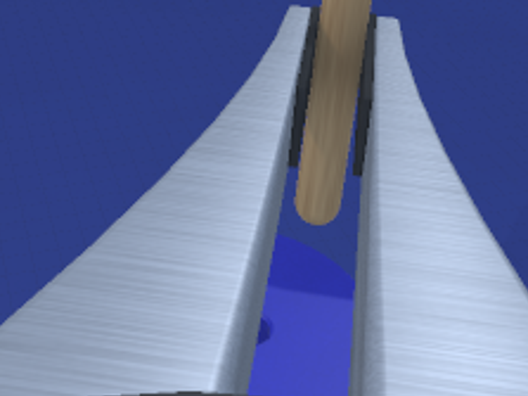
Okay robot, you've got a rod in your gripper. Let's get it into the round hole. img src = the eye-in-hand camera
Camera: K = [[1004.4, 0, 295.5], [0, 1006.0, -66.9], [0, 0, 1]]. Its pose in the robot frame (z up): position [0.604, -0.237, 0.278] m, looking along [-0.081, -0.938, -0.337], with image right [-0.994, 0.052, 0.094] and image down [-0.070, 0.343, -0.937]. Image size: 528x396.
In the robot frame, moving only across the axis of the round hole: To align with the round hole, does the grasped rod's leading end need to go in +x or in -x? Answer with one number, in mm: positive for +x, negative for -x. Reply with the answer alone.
10
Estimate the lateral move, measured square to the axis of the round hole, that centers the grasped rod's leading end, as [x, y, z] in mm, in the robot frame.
[10.2, 1.4, 0.0]
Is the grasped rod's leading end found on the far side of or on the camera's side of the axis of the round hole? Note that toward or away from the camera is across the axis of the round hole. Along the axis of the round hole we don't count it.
Far side
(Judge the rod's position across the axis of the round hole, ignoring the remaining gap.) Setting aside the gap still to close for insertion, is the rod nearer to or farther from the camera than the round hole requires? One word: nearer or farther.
farther
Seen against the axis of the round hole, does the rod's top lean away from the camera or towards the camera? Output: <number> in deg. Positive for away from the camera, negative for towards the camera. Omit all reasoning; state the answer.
0
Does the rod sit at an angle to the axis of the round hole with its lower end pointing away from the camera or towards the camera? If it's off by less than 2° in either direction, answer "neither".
neither
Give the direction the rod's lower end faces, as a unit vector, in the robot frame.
[0.02, 0.00, -1.00]
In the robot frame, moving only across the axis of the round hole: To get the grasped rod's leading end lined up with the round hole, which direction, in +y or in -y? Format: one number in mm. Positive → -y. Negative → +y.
-1
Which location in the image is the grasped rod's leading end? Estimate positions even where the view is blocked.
[315, 220]
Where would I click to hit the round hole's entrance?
[247, 327]
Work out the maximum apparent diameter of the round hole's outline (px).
46
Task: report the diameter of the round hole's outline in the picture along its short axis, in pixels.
32
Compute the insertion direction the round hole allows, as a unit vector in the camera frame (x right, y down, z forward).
[-0.09, 0.94, 0.34]
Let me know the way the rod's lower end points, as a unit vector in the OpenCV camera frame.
[-0.12, 0.94, 0.33]
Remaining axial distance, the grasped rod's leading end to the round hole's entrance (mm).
23 mm
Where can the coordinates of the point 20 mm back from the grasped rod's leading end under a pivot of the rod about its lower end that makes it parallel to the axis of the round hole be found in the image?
[326, 121]
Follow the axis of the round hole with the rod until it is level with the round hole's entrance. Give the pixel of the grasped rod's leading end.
[302, 323]
